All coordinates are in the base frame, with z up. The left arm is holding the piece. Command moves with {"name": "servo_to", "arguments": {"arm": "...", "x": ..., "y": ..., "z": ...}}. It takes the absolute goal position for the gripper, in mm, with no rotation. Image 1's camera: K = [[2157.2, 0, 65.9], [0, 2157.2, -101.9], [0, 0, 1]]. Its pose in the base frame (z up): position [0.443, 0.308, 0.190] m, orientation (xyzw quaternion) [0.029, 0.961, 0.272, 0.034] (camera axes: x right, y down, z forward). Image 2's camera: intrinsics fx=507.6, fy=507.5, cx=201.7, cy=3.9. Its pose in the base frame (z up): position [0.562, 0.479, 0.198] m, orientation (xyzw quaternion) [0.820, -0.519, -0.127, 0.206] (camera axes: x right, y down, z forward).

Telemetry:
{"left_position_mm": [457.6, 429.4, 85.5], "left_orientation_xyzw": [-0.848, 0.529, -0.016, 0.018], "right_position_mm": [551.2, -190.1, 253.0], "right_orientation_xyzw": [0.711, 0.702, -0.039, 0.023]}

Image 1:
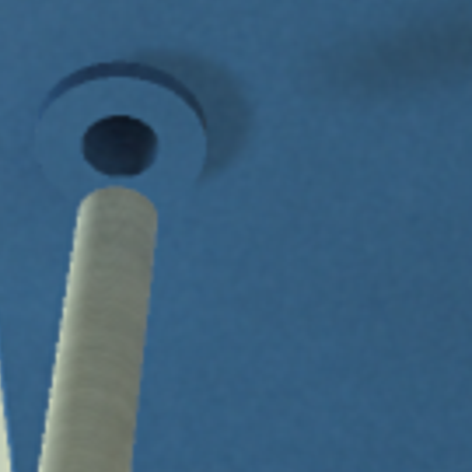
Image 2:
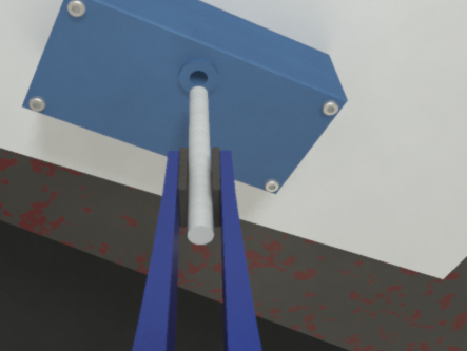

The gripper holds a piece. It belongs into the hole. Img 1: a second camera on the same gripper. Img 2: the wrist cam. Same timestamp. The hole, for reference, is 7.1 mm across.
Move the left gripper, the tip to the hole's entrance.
{"name": "servo_to", "arguments": {"arm": "left", "x": 457.7, "y": 429.4, "z": 75.6}}

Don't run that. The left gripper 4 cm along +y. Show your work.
Now at [457.6, 429.4, 85.5]
Move by [0.0, 40.0, 0.0]
x: 457.6 + 0.0 = 457.6
y: 429.4 + 40.0 = 469.4
z: 85.5 + 0.0 = 85.5
Answer: {"name": "servo_to", "arguments": {"arm": "left", "x": 457.6, "y": 469.4, "z": 85.5}}
